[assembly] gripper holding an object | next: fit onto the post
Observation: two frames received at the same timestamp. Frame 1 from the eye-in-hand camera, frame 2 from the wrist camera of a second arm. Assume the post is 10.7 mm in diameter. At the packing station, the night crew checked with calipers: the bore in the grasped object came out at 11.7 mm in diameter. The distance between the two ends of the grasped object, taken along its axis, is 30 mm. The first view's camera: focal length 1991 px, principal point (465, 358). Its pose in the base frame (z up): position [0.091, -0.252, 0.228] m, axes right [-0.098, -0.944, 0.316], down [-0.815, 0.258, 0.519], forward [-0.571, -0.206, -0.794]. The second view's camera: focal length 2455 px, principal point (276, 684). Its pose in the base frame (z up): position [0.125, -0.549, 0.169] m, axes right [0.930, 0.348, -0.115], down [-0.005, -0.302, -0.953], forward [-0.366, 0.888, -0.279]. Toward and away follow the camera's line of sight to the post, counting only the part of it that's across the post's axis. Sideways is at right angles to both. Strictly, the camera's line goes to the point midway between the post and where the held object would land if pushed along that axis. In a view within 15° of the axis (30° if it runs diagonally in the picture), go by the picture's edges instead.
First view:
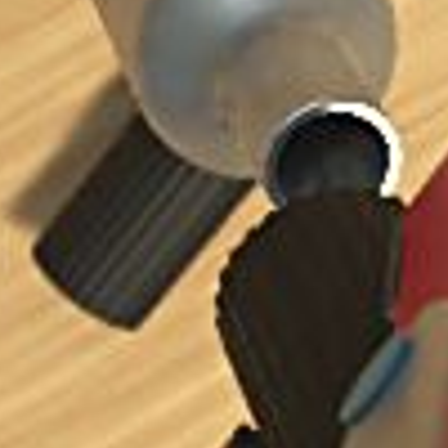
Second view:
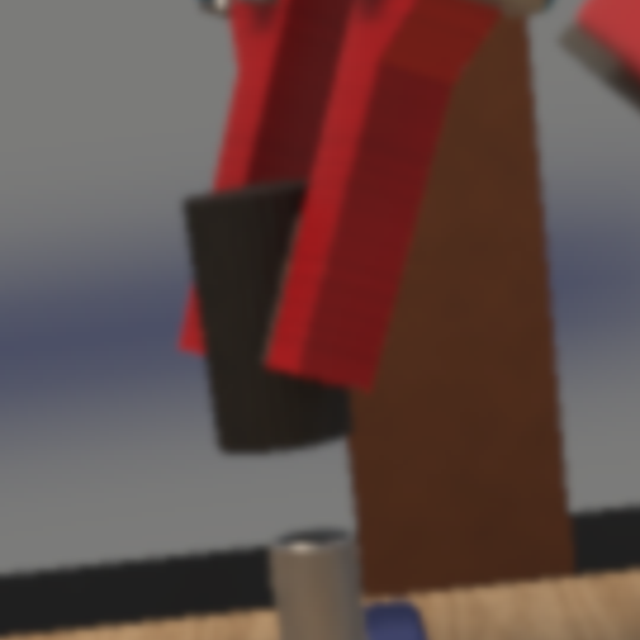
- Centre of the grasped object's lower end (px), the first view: (333, 293)
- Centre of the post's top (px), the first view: (333, 166)
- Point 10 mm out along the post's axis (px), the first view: (371, 229)
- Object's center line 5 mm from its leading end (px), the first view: (353, 331)
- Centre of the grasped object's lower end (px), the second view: (286, 439)
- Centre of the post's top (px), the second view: (311, 538)
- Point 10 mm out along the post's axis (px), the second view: (302, 457)
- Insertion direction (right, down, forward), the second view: [0.11, 0.95, 0.28]
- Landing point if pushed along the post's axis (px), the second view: (296, 531)
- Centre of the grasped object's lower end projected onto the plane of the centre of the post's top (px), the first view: (292, 217)

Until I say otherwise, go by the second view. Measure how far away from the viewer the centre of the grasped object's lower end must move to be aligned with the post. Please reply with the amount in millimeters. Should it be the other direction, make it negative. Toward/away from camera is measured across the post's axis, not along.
-4.6

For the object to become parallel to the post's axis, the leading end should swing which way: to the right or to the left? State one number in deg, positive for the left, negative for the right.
1

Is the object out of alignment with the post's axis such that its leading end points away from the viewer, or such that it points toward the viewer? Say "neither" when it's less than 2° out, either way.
neither

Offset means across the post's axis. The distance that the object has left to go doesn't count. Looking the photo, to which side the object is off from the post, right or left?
Left

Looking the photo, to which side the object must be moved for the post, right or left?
Right
